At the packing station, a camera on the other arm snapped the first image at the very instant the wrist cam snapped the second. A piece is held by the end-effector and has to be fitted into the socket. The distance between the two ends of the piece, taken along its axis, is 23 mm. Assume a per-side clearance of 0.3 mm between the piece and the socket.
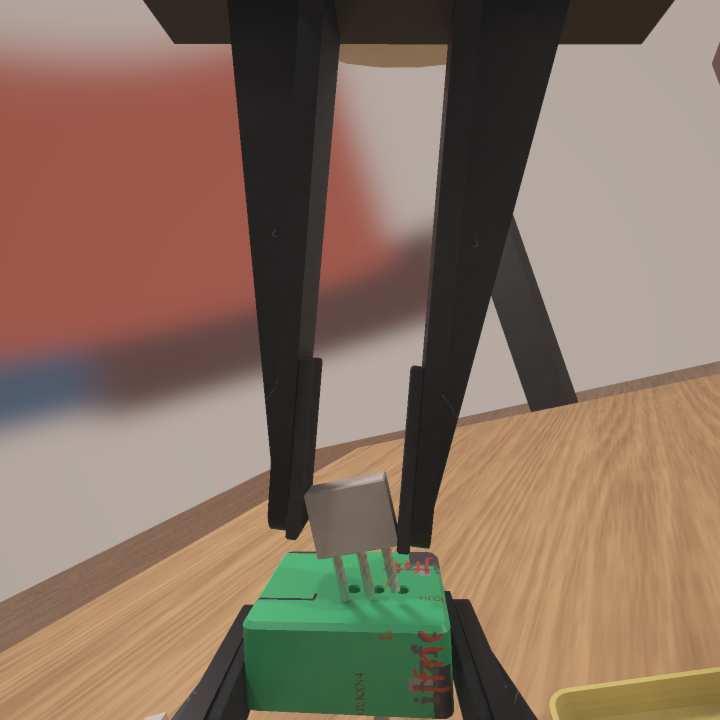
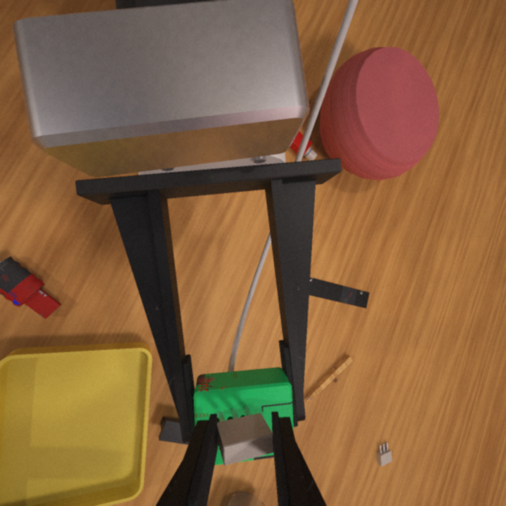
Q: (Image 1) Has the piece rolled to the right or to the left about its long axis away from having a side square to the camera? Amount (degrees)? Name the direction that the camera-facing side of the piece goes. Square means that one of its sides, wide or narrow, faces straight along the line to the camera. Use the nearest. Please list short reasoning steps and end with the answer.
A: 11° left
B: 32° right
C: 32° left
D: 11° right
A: Across its tip, its midline runs from [341, 599] to [399, 589]
Square to the camera, that would run from [341, 602] to [399, 586]
So it's rolled about 11° to the left
Answer: A
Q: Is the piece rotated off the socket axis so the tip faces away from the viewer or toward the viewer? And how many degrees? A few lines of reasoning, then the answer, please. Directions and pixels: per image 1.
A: If it were straight, the piece would be seen about 60° from end-on
It's seen about 62° from end-on
Its tail end leans 62 - 60 = 2° away from the viewer, so its tip points toward the viewer
Answer: 2° toward
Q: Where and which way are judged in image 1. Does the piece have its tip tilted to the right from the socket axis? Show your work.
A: Tip at [370, 594]
20 mm back along its center line: [348, 496]
If it were straight, that would be at [365, 494]
The difference has a component of 17.3 px to the left
At about 4.96 px/mm, that's 17.3 / 4.96 = 3.5 mm
Its tail end leans asin(3.5 / 20) = 10° that way, so its tip points to the right
Answer: yes
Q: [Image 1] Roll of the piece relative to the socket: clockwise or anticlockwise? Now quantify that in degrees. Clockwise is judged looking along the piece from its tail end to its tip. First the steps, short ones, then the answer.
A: Across its tip, its midline runs from [341, 599] to [399, 589]
Matched to the socket, that would run from [341, 599] to [399, 589]
So it's rolled about 0°
Answer: 0°
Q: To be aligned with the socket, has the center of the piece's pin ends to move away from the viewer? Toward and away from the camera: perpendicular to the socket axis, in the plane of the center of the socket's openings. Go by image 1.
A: yes
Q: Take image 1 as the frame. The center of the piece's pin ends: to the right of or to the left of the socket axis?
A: left
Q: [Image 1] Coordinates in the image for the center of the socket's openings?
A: [378, 589]
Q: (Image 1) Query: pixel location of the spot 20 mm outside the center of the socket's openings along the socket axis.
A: [373, 494]
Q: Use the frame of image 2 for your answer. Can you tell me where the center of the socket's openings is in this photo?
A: [230, 420]
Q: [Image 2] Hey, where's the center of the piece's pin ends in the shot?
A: [233, 410]
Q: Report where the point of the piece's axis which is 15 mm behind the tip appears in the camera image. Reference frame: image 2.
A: [242, 434]
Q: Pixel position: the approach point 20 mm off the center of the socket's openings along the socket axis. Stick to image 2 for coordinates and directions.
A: [232, 456]
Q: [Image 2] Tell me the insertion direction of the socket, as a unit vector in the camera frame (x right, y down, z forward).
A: [-0.11, -0.01, 0.99]
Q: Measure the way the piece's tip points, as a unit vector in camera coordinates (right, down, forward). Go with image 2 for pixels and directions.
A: [-0.29, 0.00, 0.96]
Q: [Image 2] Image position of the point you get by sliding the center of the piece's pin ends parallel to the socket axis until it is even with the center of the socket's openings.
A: [233, 409]
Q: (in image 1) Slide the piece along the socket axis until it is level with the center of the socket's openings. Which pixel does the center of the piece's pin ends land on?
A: [370, 600]
